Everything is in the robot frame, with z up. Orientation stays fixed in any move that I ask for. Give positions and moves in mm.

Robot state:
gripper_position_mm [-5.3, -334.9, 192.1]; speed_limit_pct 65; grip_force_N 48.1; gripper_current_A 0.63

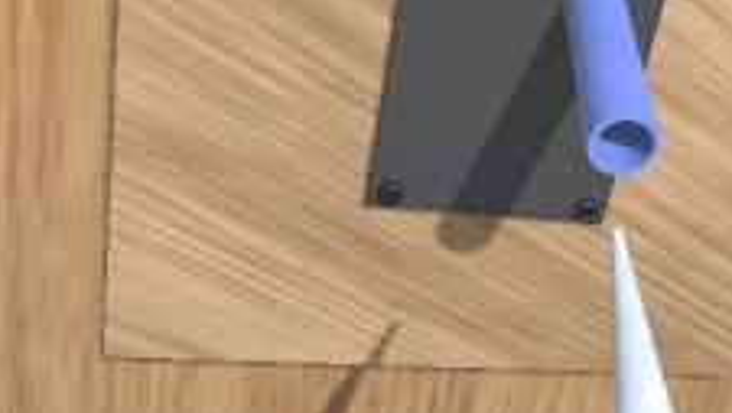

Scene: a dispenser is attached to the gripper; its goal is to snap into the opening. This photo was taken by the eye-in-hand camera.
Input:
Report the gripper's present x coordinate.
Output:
-5.3
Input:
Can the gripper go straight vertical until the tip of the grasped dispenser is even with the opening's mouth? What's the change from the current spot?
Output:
[0.0, 0.0, -24.9]
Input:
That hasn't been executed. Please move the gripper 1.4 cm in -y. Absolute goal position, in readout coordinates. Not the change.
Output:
[-5.3, -348.9, 192.1]
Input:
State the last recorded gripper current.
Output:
0.63 A
